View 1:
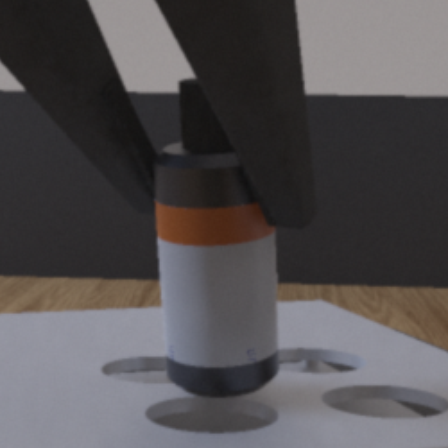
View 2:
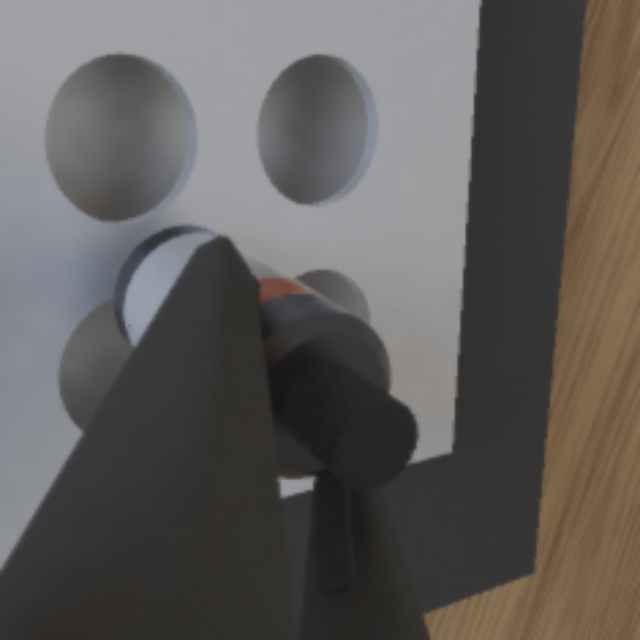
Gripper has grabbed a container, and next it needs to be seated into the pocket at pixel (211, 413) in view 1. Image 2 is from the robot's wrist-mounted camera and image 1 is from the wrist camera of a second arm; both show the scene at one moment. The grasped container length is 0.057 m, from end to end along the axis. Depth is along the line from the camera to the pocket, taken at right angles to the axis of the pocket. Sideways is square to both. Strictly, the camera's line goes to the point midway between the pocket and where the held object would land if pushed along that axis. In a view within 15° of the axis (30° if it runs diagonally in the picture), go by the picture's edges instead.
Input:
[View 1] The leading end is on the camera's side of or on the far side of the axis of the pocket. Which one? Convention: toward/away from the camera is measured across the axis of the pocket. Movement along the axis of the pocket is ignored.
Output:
far side
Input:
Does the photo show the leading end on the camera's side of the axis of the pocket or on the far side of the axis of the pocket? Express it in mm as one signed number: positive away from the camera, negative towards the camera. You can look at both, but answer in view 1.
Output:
13.8
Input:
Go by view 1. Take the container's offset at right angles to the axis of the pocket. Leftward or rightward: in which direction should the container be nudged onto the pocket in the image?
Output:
Leftward
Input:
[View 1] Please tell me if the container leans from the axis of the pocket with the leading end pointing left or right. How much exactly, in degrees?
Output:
3.8 degrees right
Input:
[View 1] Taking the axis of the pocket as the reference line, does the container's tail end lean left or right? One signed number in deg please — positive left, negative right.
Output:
3.8
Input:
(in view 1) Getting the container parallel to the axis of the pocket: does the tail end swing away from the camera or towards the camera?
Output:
away
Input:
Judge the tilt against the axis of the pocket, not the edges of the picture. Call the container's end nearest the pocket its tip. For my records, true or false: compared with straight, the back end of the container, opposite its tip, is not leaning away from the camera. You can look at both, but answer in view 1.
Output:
True
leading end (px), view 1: (223, 380)
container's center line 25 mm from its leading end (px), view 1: (217, 255)
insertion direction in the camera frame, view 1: [-0.01, 0.98, 0.18]
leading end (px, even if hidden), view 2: (176, 291)
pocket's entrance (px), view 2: (132, 370)
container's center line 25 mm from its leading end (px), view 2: (247, 346)
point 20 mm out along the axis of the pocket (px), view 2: (195, 406)
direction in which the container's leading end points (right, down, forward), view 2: [-0.47, -0.36, 0.81]
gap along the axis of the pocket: 2.8 mm
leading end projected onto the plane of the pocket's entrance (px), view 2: (168, 287)
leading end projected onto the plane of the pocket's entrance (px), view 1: (223, 394)
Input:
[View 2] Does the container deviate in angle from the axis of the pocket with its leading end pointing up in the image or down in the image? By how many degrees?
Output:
7.6 degrees up
